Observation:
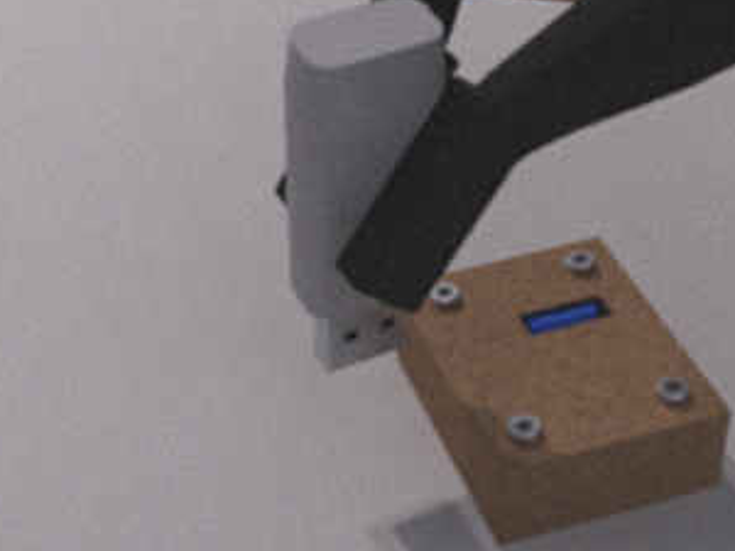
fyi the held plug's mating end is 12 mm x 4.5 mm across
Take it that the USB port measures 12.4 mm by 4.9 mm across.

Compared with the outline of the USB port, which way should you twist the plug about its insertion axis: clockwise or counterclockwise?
Twist it clockwise.

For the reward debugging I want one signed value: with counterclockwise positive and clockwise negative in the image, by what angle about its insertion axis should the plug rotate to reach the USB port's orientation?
-8°

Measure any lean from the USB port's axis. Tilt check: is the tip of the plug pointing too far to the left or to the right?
left

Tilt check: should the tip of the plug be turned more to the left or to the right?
right

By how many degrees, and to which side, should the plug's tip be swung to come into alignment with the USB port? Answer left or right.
3 degrees, right

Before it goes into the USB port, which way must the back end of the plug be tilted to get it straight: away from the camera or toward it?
The back end must be tilted 4° away from the camera.

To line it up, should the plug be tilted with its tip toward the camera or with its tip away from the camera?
Tilt it 4° with its tip toward the camera.

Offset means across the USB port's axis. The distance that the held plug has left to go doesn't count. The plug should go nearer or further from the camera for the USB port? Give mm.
Further, 8.9 mm.

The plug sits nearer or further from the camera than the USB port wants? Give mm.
Nearer, 8.9 mm.

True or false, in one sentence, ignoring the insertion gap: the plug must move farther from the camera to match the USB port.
True, it must move farther from the camera.

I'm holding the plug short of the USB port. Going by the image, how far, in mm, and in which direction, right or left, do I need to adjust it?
27.4 mm, right
